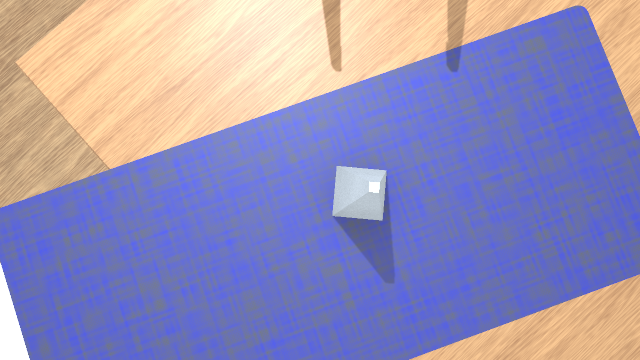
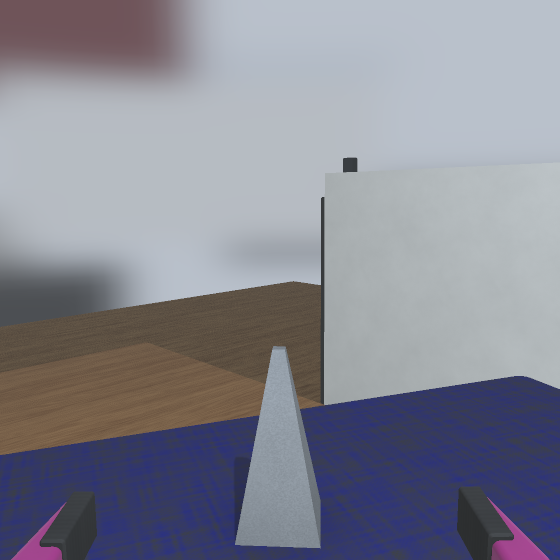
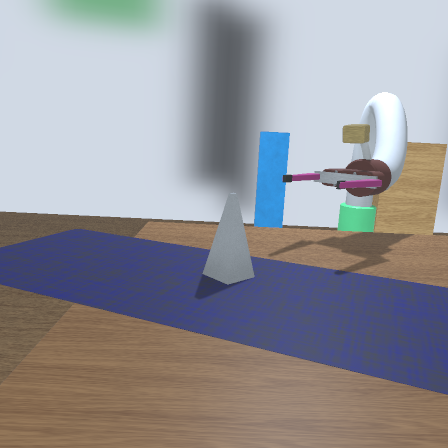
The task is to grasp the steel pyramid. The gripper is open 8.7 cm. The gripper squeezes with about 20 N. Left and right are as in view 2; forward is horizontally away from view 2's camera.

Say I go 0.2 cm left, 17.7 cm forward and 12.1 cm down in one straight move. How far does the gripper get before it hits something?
About 13.6 cm
